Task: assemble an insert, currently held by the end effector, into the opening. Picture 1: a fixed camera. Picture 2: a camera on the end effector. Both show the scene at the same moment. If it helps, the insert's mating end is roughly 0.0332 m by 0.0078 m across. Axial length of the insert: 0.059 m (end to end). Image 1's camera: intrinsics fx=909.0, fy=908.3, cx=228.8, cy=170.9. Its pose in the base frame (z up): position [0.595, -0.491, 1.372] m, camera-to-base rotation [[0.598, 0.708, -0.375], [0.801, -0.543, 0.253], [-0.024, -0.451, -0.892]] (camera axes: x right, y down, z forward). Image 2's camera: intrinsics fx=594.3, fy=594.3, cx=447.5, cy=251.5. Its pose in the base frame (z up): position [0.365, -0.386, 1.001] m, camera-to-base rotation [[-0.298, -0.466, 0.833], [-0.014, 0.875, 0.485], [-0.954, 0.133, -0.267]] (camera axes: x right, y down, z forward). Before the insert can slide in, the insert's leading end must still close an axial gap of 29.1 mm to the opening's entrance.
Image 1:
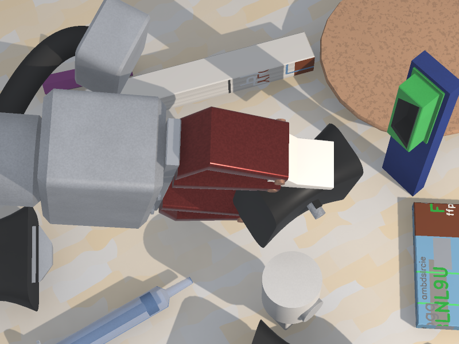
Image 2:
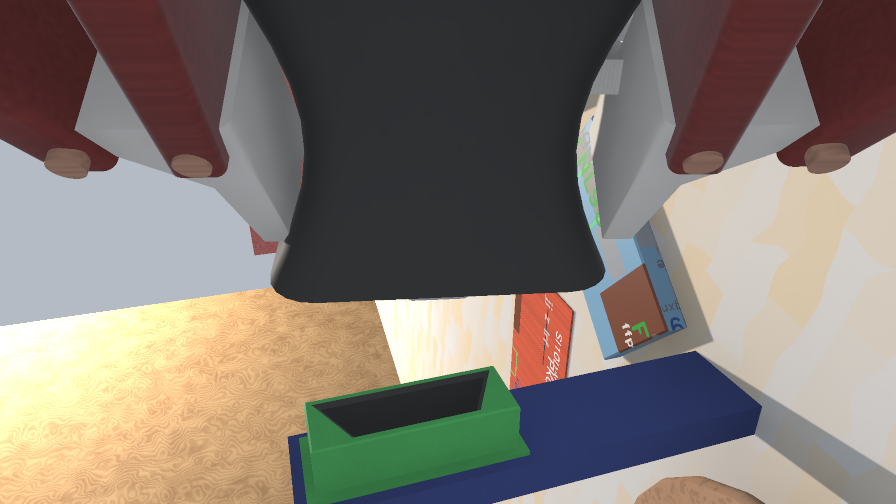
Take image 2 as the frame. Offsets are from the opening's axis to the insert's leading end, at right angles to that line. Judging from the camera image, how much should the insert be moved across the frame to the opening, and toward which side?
6.0 mm toward the left
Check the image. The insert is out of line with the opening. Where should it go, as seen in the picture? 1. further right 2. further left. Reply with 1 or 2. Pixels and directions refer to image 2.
2
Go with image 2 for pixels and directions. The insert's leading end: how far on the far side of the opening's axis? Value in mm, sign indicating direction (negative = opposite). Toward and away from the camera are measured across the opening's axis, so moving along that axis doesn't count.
-3.6
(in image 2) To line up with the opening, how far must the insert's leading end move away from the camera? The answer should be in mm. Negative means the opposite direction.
3.6
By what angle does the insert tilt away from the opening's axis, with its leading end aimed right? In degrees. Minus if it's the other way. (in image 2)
-1
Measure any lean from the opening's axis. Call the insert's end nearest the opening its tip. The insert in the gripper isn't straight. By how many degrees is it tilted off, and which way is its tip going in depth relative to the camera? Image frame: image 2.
8°, tip away from the camera
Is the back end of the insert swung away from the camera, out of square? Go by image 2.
No
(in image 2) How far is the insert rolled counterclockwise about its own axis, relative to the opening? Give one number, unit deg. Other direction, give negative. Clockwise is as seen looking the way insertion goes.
-11
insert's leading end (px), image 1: (353, 153)
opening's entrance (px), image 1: (403, 120)
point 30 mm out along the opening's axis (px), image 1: (360, 156)
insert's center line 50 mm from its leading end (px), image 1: (269, 203)
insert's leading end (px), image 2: (437, 294)
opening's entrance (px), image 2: (411, 404)
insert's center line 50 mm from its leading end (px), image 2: (441, 21)
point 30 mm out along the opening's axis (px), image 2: (405, 282)
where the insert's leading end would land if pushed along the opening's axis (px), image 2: (439, 414)
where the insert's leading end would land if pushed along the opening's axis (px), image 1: (395, 119)
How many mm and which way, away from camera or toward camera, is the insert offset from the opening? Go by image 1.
6.2 mm away from the camera.
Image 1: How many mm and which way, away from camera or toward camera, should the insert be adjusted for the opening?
6.2 mm toward the camera.
